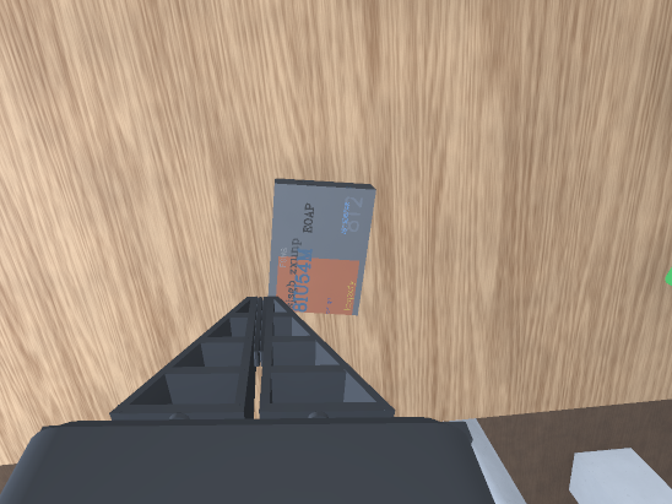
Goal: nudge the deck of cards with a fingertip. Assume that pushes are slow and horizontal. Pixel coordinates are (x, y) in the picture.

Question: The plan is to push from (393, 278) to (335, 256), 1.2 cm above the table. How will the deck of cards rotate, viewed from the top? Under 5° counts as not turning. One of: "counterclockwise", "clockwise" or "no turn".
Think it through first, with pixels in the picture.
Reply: In the picture, it goes mostly left.
The center of mass is at (317, 248).
The push's line passes through the center of mass.
Pushing left, through the center of mass, slides it with almost no turn.
Answer: no turn
